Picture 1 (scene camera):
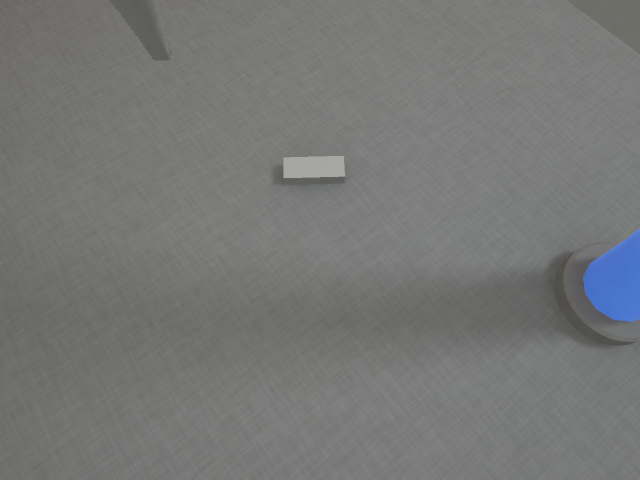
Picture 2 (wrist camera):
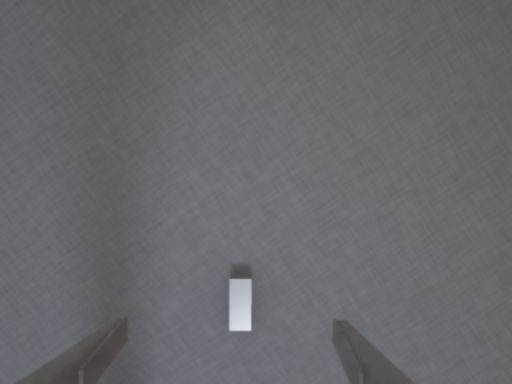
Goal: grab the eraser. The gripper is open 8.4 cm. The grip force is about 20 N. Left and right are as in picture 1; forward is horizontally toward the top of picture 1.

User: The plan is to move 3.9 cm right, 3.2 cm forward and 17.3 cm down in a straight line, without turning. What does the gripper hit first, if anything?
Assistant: Nothing
